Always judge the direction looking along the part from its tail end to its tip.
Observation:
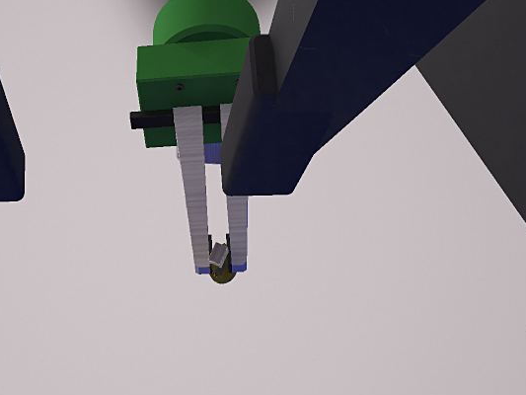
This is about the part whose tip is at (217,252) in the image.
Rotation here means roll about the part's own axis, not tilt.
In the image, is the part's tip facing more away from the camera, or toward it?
toward
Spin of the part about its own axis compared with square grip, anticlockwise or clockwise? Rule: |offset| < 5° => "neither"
anticlockwise
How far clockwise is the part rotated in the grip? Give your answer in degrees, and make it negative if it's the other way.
-27
